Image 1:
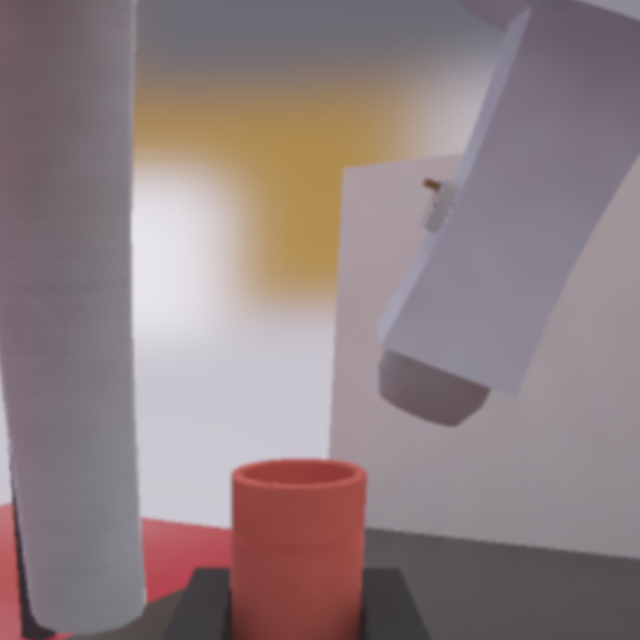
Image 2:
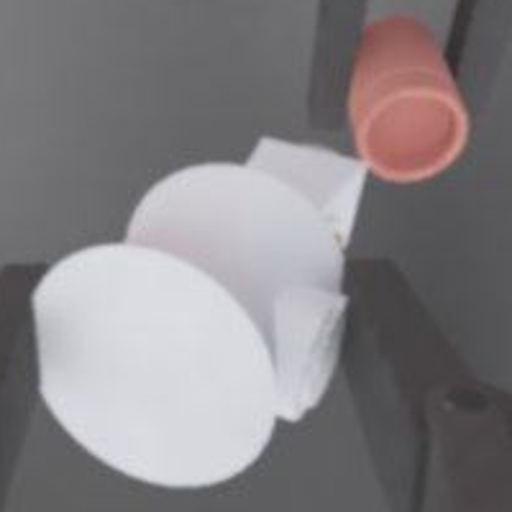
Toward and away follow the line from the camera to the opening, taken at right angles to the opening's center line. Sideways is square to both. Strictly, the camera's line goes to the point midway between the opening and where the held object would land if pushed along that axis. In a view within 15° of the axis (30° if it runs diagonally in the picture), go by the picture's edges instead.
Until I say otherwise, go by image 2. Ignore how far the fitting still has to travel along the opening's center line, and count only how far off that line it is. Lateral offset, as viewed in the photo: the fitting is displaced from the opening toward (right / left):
Left

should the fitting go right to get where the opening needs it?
yes

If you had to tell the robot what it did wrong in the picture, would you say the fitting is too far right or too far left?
I'd say it's too far left.

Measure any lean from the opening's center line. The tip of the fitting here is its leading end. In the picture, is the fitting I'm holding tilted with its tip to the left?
No

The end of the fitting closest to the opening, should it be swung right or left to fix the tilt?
It should be swung left.

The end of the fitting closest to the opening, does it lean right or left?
It leans right.

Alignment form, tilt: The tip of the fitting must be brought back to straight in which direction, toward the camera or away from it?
The tip must be brought back 14.3° toward the camera.
